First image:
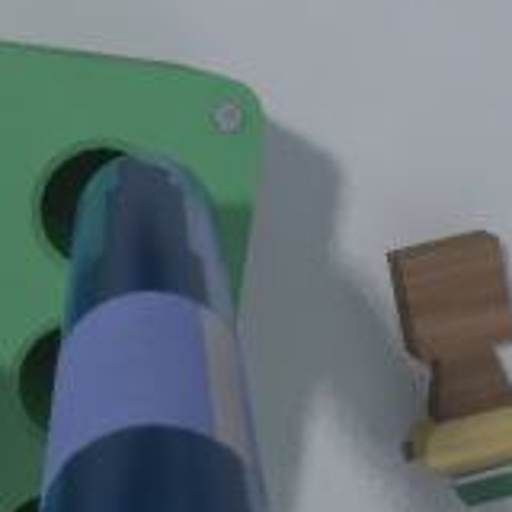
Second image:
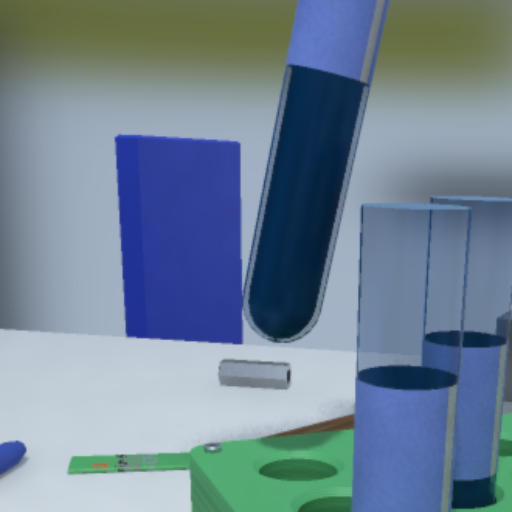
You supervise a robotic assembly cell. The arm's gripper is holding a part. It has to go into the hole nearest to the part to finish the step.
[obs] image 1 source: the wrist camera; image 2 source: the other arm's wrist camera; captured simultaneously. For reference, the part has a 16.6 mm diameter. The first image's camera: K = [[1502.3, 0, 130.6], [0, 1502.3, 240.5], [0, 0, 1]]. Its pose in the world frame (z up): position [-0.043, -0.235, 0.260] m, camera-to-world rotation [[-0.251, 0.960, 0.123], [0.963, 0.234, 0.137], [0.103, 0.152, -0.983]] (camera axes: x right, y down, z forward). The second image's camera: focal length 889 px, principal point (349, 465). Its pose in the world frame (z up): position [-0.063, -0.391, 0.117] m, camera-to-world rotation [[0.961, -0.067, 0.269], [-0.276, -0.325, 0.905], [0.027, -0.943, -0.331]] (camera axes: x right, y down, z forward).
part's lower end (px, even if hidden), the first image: (145, 203)
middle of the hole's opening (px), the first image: (102, 210)
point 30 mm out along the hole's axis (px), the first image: (123, 244)
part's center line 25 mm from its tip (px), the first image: (147, 273)
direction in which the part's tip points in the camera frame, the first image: [0.00, -0.32, 0.95]
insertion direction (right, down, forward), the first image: [-0.10, -0.15, 0.98]
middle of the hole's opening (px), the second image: (298, 464)
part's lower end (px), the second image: (274, 340)
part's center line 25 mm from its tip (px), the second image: (298, 220)
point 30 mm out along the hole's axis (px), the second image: (299, 329)
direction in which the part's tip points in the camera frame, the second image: [-0.22, 0.92, 0.32]
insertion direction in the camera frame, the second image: [-0.03, 0.94, 0.33]
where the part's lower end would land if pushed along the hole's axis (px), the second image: (274, 464)
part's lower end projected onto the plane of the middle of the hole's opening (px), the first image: (123, 178)

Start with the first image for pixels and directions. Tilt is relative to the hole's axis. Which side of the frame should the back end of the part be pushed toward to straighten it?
Right

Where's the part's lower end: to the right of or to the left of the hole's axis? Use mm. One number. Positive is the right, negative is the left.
2.8

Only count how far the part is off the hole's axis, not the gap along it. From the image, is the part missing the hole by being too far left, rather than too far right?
No

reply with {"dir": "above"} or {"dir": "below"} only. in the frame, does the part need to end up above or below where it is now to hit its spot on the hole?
{"dir": "below"}

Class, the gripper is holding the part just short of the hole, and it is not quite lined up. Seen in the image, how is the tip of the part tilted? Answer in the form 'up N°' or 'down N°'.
up 10°

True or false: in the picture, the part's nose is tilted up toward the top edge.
True
